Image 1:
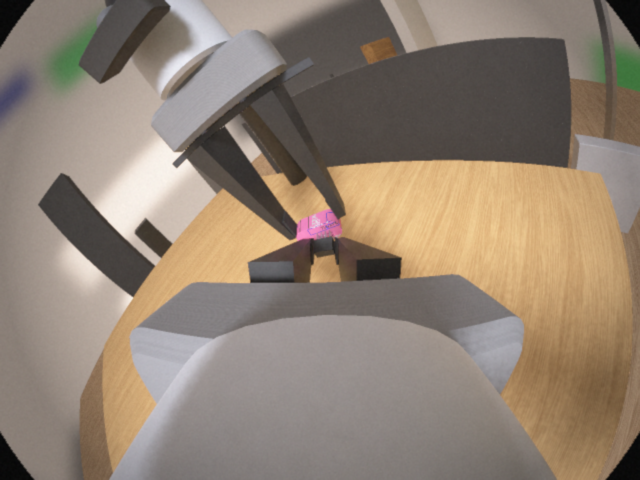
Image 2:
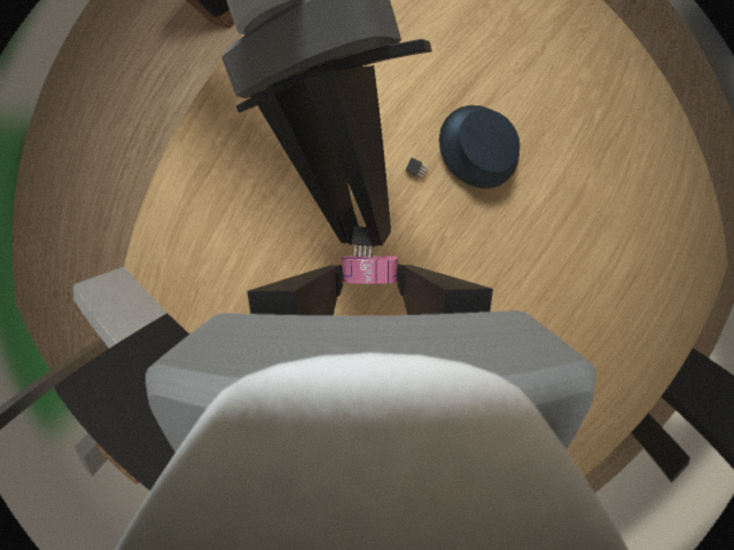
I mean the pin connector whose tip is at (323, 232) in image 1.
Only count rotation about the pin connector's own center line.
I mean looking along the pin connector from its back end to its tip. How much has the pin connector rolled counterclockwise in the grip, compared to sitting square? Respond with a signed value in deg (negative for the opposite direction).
18
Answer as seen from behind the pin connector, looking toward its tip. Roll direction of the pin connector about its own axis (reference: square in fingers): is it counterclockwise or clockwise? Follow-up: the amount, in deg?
counterclockwise, 18 degrees
